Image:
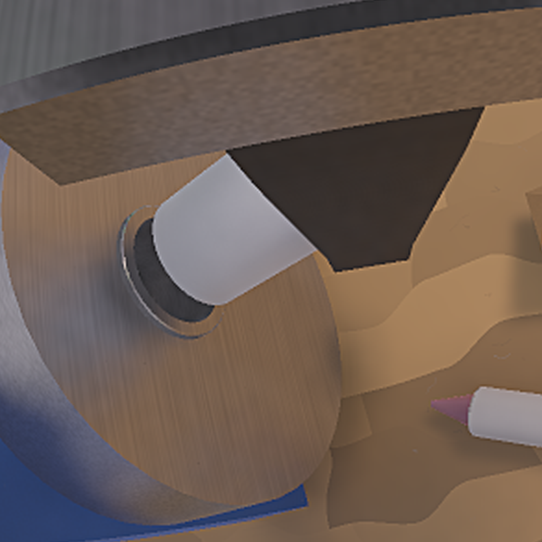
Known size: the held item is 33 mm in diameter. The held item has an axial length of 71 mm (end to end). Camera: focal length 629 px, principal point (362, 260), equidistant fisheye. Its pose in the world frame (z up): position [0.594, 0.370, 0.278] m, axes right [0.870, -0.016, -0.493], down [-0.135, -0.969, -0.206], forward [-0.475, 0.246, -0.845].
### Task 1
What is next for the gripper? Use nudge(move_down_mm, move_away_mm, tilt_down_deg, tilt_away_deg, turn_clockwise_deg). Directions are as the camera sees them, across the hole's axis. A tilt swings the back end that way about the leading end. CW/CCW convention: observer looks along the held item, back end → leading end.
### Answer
nudge(1.3, 1.4, 3, 3, 0)
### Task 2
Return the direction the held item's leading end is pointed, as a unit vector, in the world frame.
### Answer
[-0.95, -0.30, -0.07]
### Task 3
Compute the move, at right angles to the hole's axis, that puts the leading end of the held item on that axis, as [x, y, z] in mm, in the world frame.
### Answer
[0.1, -0.3, -1.9]
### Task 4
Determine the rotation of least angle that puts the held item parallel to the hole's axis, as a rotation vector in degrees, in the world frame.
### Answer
[-1, 4, -1]
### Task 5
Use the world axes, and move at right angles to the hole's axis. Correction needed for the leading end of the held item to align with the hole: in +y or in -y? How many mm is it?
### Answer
0 mm
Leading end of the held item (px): (199, 250)
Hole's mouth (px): (177, 268)
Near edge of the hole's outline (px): (145, 288)
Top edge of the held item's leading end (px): (168, 199)
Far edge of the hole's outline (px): (205, 251)
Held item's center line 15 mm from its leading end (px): (236, 224)
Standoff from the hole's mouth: 11 mm
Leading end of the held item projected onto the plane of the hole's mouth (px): (172, 266)
